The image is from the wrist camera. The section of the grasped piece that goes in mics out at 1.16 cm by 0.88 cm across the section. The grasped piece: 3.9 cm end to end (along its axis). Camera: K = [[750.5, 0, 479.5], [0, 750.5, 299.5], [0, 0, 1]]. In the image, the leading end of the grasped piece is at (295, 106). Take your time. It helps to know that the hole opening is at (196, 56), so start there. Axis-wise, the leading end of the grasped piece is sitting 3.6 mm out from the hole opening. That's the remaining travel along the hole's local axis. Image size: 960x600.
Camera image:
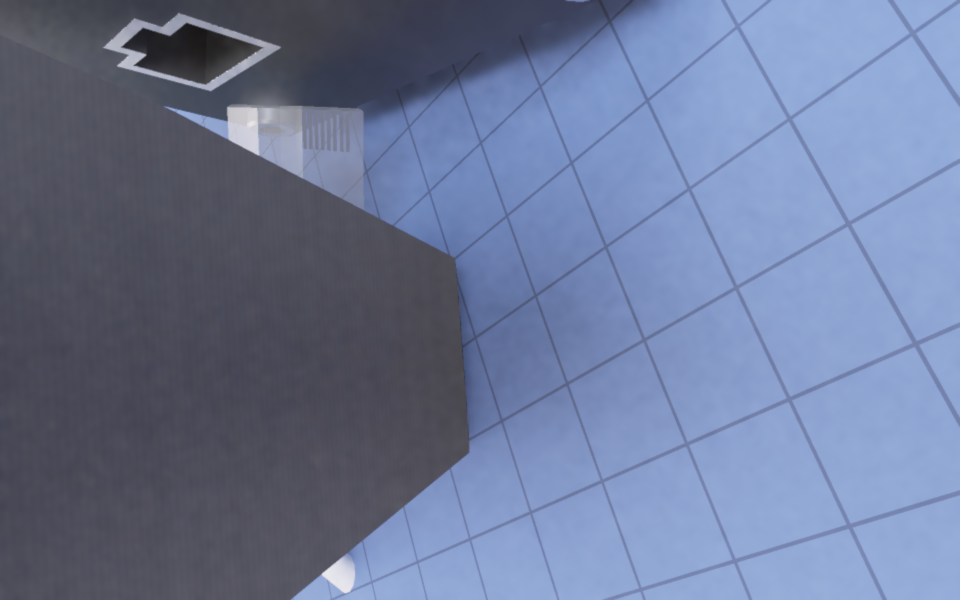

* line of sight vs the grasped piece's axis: 89°
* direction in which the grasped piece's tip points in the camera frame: [0.03, -0.97, -0.23]
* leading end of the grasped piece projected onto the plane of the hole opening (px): (296, 68)
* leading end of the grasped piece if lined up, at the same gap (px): (195, 95)

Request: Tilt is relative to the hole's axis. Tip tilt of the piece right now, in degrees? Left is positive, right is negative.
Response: +4°

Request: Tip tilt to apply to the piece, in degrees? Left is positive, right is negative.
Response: -4°

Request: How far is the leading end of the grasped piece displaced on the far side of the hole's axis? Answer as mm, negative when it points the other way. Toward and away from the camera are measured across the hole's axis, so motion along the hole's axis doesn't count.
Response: 0.2

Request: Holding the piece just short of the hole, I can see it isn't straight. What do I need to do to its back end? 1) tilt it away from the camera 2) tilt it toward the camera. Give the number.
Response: 2
